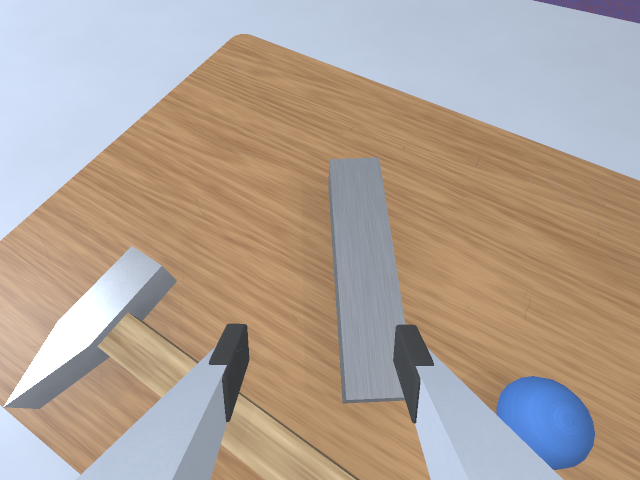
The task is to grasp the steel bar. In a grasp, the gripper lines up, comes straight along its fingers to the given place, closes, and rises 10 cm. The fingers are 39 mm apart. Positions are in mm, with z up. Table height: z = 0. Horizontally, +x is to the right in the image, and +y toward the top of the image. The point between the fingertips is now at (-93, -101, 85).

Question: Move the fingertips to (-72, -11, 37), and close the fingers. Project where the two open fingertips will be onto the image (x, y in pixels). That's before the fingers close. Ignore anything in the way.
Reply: (324, 181) and (400, 182)

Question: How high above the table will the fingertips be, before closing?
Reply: 37 mm

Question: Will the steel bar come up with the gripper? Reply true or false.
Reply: false
